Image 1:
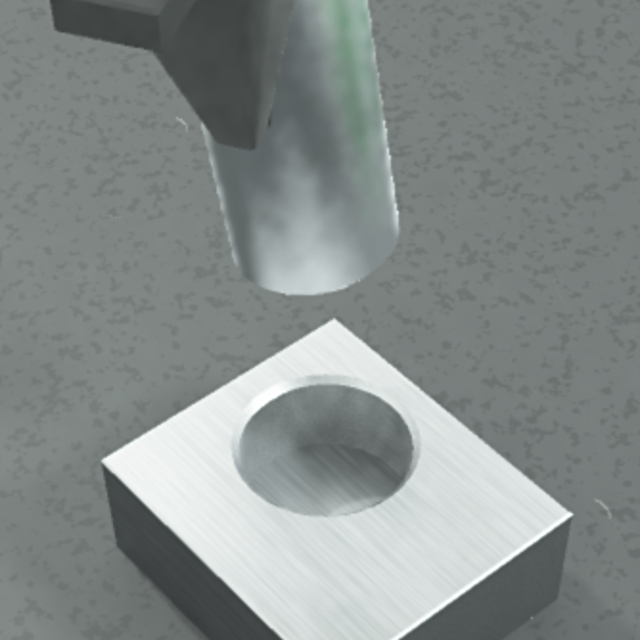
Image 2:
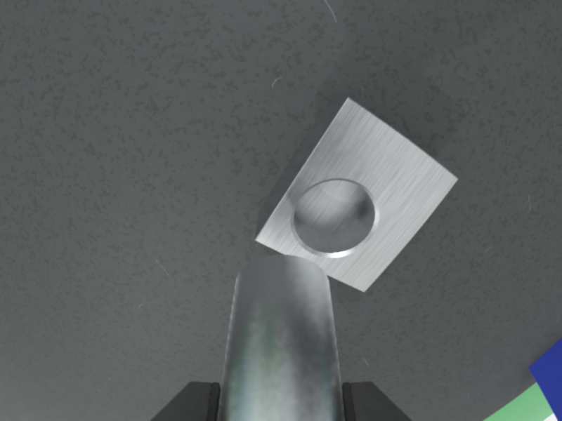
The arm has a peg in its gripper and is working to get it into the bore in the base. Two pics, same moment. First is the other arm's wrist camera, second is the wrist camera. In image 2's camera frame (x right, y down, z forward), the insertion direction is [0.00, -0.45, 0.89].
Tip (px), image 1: (316, 246)
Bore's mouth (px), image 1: (325, 443)
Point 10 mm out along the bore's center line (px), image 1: (325, 406)
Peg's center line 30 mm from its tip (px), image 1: (289, 103)
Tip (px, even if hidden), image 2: (282, 284)
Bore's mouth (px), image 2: (335, 220)
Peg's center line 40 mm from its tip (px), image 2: (281, 399)
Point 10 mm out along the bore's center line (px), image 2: (339, 233)
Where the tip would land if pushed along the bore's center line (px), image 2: (282, 239)
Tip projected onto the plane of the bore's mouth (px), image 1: (319, 355)

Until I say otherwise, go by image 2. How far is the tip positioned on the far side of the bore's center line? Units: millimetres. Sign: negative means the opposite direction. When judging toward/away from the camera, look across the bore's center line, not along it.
5.0

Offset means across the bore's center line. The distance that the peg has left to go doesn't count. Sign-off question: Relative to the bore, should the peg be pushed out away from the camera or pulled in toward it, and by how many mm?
In toward the camera, 5.0 mm

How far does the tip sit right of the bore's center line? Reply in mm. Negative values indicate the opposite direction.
-22.0

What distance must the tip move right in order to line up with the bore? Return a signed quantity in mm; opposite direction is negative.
22.0

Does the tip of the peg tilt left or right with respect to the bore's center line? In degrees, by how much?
Right, 2°

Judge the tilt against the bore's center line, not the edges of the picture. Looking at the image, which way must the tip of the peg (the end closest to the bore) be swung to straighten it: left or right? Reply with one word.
left

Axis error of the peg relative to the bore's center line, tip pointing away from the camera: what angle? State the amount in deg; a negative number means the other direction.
-8

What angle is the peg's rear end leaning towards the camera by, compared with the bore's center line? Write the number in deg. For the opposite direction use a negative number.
-8
